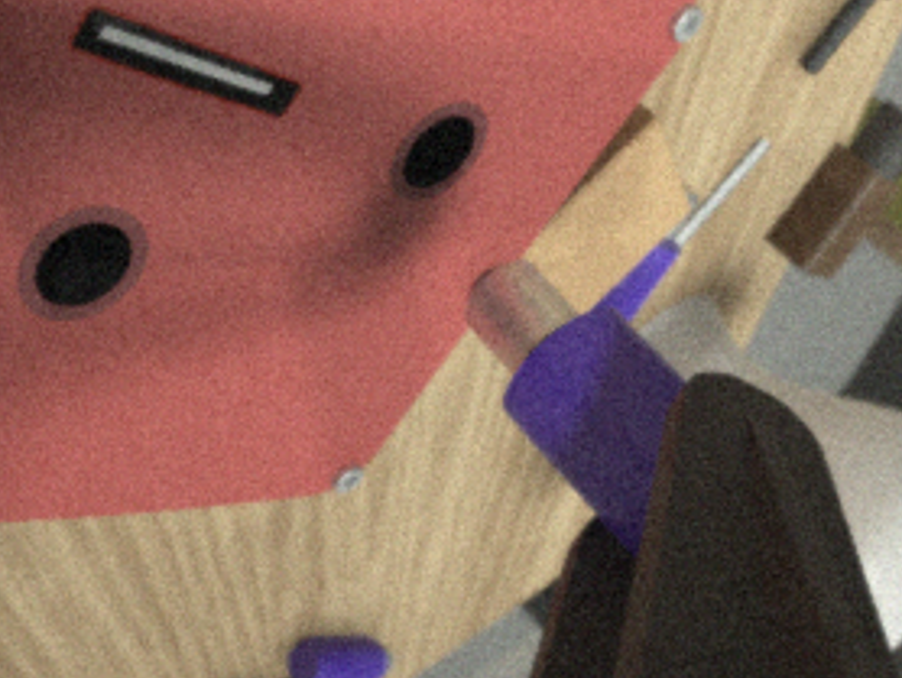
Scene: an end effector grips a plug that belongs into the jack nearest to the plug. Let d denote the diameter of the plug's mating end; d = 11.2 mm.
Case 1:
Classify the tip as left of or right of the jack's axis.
left

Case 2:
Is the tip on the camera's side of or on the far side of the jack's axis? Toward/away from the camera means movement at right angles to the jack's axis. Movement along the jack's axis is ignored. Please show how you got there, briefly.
Tip at [491, 284], jack at [439, 152]
Gap along the axis ≈ 16.7 mm
Pushed straight in, it lands at [415, 203]
Its miss has a component of 19.4 px away from the camera
Scale that way ≈ 4.35 px/mm
Offset = 19.4 / 4.35 = 4.5 mm
Answer: far side

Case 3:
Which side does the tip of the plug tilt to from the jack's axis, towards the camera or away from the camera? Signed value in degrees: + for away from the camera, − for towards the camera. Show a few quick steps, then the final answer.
If it were straight, the plug would be seen about 62° from end-on
It's seen about 63° from end-on
Its tail end leans 63 - 62 = 1° away from the camera, so its tip points towards the camera
Answer: -1

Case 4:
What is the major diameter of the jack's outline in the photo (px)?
89 px

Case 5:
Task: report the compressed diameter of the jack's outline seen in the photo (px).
51 px

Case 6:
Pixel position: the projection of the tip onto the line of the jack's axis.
[519, 232]
